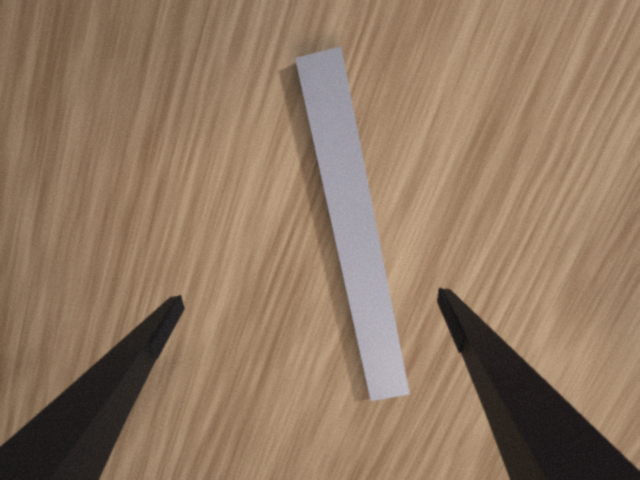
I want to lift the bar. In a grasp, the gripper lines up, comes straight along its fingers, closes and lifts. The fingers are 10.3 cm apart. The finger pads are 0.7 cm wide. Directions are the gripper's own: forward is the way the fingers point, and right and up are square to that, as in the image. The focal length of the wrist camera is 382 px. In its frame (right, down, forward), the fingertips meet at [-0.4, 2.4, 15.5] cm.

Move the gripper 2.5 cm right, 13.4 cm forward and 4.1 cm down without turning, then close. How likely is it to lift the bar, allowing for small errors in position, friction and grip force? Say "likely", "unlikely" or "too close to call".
too close to call

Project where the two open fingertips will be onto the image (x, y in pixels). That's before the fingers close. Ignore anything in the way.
[285, 239] and [420, 235]

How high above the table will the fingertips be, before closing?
1.2 cm

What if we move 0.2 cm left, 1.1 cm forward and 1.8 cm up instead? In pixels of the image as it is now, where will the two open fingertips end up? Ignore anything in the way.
[177, 250] and [429, 241]

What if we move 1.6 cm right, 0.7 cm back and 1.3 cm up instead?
[212, 284] and [490, 276]

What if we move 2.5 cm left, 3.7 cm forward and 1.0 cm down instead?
[163, 275] and [366, 269]

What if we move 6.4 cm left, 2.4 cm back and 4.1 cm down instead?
[29, 421] and [280, 417]

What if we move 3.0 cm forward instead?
[203, 264] and [420, 257]

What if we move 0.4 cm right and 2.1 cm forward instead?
[208, 273] and [435, 266]

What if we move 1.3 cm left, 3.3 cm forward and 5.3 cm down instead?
[200, 344] and [388, 340]

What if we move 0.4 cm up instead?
[181, 294] and [438, 286]
